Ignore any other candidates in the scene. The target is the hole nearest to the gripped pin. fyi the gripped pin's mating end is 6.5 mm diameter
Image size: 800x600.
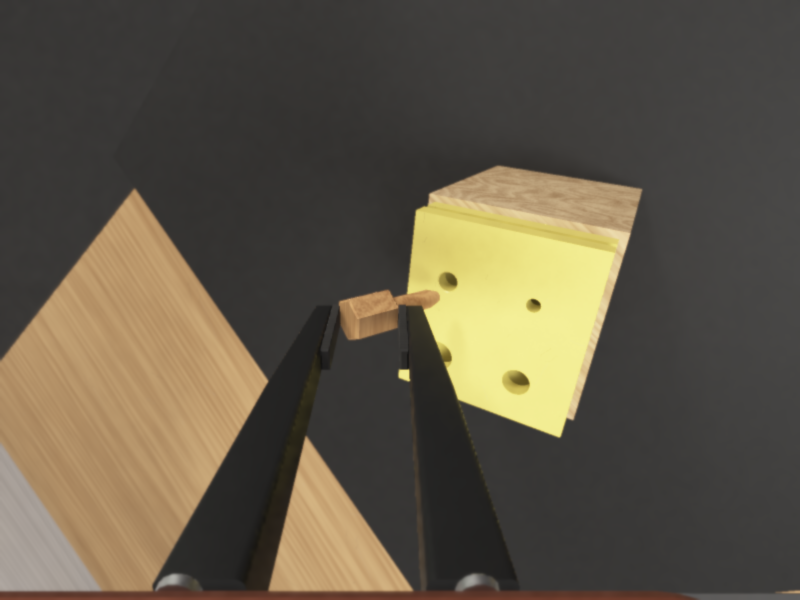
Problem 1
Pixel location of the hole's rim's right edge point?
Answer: (457, 283)
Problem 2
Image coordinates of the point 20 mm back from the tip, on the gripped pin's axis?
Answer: (388, 309)
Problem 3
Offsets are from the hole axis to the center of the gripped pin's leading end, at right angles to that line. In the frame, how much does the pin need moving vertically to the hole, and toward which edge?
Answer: 1.9 mm, toward the top edge
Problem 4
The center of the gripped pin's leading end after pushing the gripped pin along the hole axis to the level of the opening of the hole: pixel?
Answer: (447, 287)
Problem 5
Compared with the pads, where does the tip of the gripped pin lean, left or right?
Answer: right
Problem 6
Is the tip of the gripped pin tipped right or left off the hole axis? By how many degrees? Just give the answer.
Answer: 28° right
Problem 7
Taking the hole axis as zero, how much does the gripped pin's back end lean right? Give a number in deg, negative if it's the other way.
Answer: -28
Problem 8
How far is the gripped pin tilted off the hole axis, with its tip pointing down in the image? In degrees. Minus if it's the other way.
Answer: 0
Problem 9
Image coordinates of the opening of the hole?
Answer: (447, 282)
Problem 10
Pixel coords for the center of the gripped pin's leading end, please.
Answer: (436, 296)
